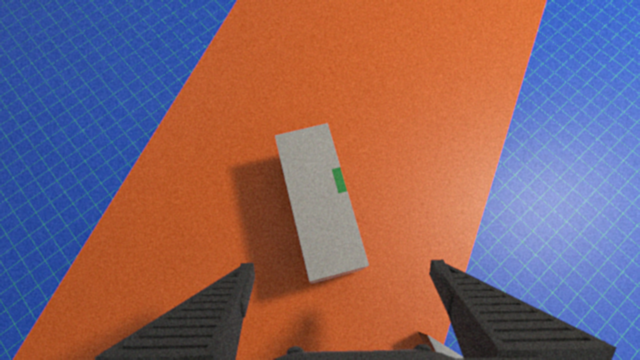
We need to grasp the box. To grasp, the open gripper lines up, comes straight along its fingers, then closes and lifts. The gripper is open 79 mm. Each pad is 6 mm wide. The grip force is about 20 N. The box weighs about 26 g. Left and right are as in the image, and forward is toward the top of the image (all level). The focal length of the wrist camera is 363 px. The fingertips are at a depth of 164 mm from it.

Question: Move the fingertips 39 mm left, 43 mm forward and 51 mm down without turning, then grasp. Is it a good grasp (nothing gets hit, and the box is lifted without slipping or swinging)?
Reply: No.

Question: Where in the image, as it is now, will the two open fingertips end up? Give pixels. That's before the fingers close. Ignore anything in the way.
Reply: [210, 204] and [337, 202]

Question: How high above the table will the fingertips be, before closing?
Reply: 15 mm

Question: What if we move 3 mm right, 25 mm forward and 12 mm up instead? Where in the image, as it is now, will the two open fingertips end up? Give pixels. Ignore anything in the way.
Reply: [259, 210] and [439, 207]

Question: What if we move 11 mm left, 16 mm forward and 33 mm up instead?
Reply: [212, 221] and [420, 217]

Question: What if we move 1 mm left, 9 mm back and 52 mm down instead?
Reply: [268, 293] and [404, 290]

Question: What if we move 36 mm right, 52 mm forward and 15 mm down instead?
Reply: [331, 171] and [479, 169]

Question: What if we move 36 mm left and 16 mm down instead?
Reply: [187, 272] and [347, 269]

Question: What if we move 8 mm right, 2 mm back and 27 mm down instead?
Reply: [278, 277] and [430, 274]

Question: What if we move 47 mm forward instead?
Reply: [260, 172] and [420, 170]
